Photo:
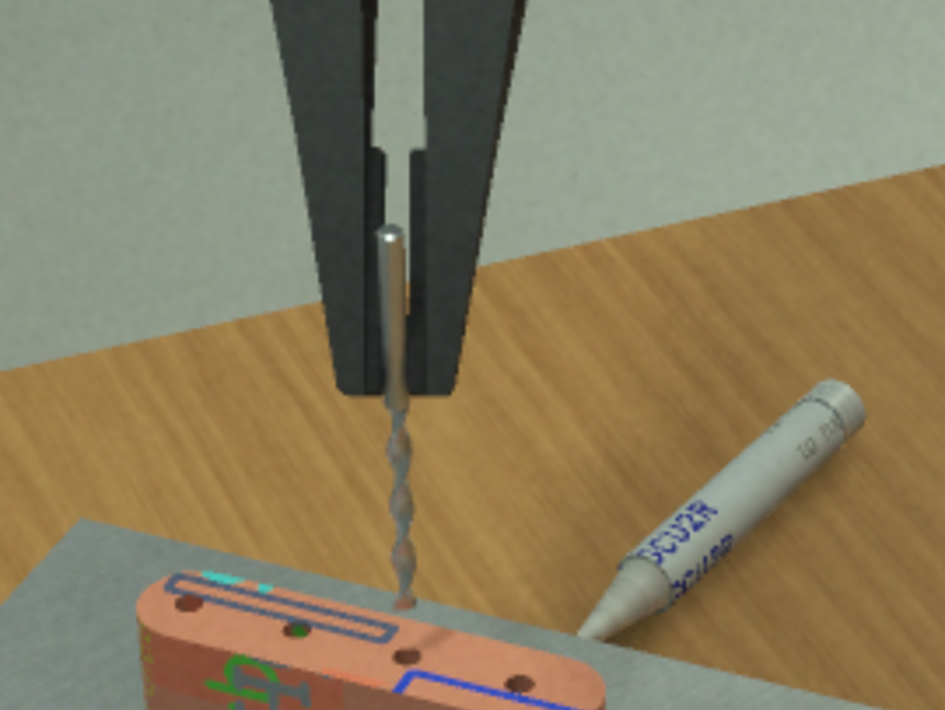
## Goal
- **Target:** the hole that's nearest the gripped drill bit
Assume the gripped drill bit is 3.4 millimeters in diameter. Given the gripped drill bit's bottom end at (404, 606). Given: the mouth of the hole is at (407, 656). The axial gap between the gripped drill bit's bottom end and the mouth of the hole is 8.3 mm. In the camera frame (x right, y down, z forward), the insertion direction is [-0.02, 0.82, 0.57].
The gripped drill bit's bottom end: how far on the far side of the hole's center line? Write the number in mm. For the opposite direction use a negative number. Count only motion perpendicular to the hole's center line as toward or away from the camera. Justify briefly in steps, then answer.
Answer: Lower end at (404, 606), hole at (407, 656)
Gap along the axis ≈ 8.3 mm
Pushed straight in, it lands at (407, 656)
Its miss has a component of 0.0 px away from the camera
Scale that way ≈ 4.48 px/mm
Offset = 0.0 / 4.48 = 0.0 mm
Answer: 0.0
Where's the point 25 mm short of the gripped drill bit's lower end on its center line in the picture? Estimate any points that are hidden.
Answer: (398, 449)
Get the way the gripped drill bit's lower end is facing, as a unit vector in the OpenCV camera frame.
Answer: [-0.02, 0.82, 0.58]
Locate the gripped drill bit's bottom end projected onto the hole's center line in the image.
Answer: (405, 606)
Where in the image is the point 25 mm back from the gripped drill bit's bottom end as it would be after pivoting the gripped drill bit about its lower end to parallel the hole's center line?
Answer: (398, 449)
